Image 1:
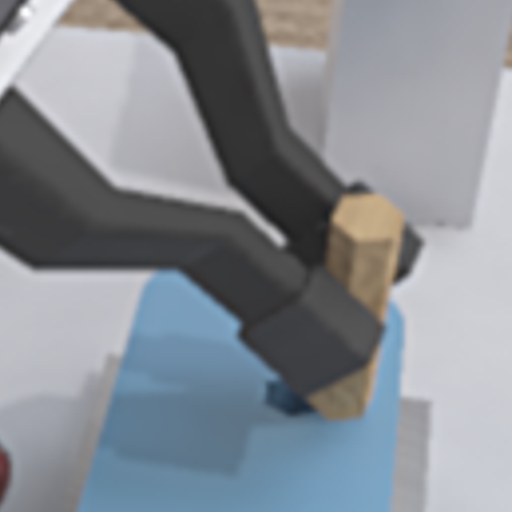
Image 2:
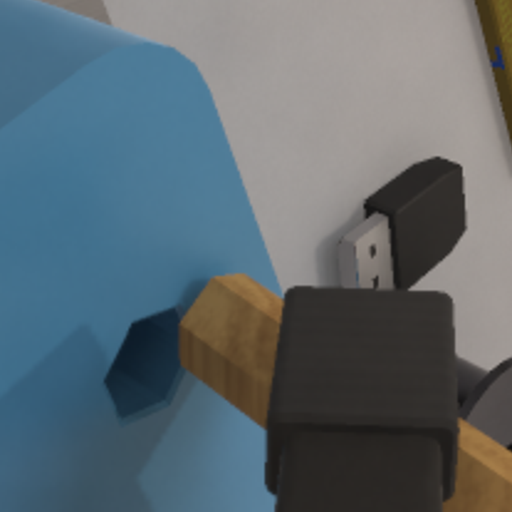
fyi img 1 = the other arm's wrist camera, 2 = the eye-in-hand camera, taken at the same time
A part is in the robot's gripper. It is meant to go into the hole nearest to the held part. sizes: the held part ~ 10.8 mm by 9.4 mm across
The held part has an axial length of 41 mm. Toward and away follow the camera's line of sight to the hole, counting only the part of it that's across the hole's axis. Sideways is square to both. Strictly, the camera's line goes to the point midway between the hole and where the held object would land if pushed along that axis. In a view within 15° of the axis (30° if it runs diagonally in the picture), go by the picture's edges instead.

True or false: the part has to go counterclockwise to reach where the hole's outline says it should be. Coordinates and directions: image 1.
True.
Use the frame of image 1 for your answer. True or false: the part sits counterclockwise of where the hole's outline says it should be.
False.
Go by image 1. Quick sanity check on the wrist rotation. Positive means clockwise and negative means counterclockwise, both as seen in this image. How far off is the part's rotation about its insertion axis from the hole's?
12.8°
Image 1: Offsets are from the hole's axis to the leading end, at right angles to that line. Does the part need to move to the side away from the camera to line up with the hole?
Yes
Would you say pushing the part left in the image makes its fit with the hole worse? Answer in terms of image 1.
No
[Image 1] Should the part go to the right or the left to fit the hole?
It should go to the left.
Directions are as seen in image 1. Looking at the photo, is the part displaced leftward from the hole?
No
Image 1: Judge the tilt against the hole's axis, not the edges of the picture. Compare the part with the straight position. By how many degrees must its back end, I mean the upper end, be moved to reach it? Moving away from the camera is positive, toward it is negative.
+10.0°
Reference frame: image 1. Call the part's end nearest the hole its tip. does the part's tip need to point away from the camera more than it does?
no
